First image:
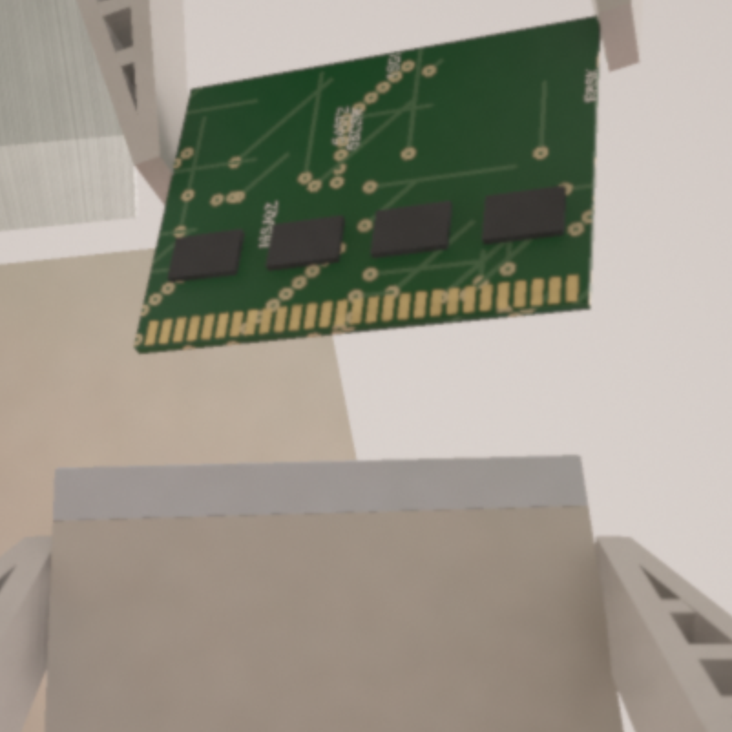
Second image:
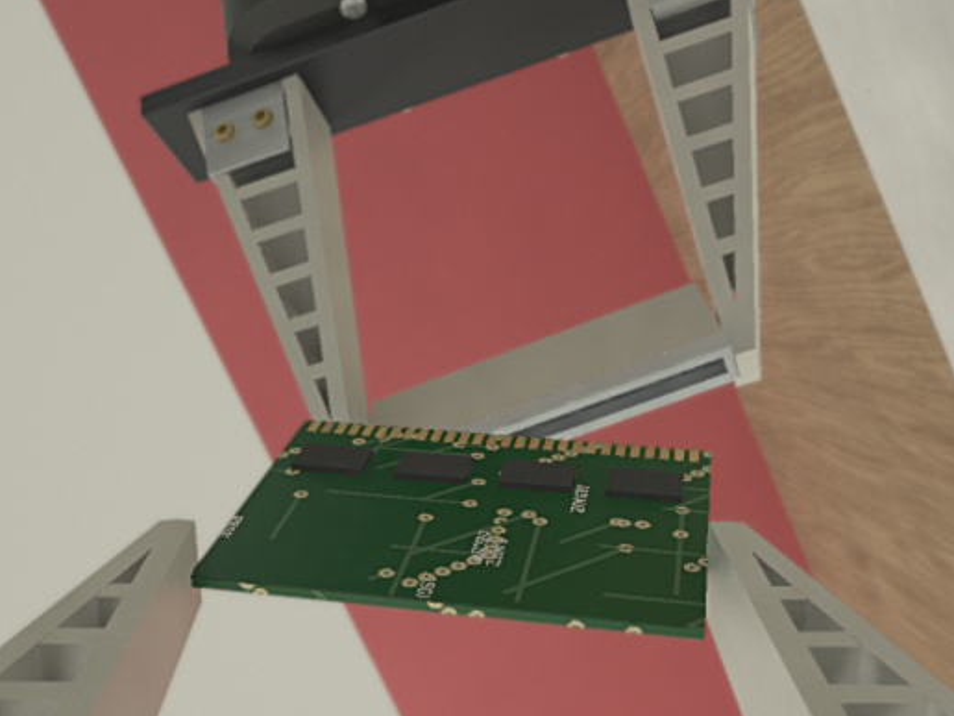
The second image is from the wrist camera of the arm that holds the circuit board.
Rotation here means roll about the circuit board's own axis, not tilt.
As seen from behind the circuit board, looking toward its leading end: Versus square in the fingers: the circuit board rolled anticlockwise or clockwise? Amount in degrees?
anticlockwise, 1 deg

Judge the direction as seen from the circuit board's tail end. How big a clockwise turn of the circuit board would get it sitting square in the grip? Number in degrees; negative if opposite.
1

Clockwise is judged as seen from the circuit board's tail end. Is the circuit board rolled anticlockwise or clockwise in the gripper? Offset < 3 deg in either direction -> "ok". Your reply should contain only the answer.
ok
